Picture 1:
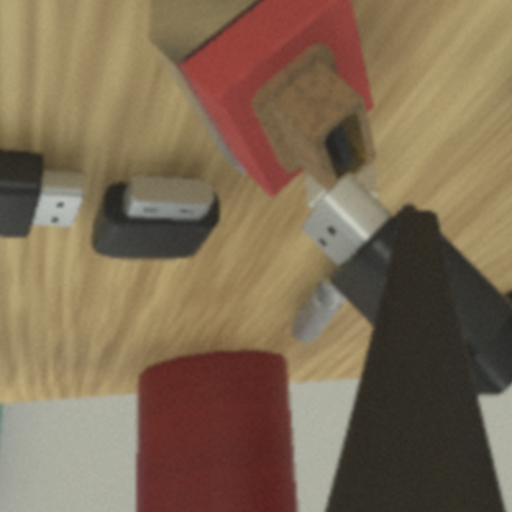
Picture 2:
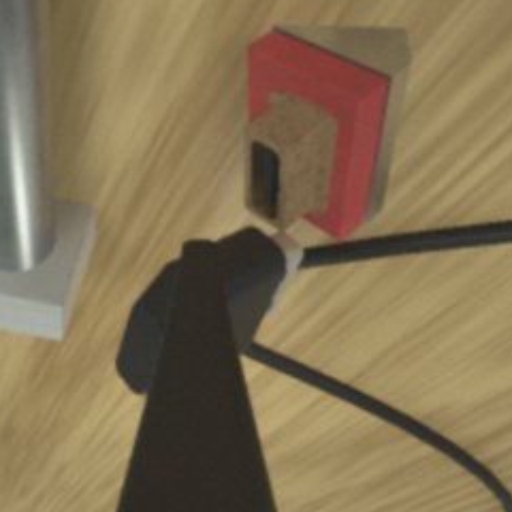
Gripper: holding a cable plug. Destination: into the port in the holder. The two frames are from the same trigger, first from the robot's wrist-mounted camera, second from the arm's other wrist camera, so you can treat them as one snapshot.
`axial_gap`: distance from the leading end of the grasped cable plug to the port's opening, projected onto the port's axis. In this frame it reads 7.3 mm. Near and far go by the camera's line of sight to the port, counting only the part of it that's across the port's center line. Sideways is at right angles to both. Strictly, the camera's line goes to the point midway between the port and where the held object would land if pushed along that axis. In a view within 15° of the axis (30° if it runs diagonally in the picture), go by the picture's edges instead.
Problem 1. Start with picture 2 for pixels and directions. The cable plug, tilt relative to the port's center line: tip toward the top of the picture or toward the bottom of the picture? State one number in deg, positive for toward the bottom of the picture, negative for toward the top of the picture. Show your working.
Tip at (277, 272)
30 mm back along its center line: (138, 349)
If it were straight, that would be at (141, 396)
The difference has a component of 39.2 px toward the top of the picture
At about 7.34 px/mm, that's 39.2 / 7.34 = 5.3 mm
Its tail end leans asin(5.3 / 30) = 10° that way, so its tip points toward the bottom of the picture
=> 10
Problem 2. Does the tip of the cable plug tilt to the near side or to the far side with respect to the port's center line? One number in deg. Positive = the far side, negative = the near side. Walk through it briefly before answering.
If it were straight, the cable plug would be seen about 61° from end-on
It's seen about 45° from end-on
Its tail end leans 61 - 45 = 16° to the near side, so its tip points to the far side
=> 16
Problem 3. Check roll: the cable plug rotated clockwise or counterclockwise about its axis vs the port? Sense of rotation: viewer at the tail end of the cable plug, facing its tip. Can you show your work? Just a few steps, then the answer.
Across its tip, its midline runs from (264, 261) to (289, 283)
Matched to the port, that would run from (264, 263) to (290, 282)
So it's rolled about 7° clockwise
=> clockwise
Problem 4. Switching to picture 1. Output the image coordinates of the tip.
(323, 200)
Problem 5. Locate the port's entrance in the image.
(347, 150)
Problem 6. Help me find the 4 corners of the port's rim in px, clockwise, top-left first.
(321, 138), (355, 108), (369, 160), (339, 187)
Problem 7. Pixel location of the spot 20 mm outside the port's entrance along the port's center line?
(449, 242)
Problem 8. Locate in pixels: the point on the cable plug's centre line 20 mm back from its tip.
(438, 316)
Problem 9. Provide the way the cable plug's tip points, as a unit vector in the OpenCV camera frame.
[-0.71, -0.71, 0.04]
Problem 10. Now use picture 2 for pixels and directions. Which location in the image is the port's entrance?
(264, 181)
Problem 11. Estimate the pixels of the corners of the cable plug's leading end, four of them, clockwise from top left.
(280, 226), (307, 248), (274, 315), (250, 293)
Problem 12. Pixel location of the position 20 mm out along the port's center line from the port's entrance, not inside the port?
(179, 250)
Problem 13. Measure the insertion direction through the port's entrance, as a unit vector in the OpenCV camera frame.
[0.70, -0.52, 0.49]
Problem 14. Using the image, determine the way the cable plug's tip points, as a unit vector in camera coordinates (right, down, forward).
[0.70, -0.25, 0.67]
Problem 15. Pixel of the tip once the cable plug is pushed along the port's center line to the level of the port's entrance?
(304, 247)
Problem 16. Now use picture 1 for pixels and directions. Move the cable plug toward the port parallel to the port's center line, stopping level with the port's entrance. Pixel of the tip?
(285, 164)
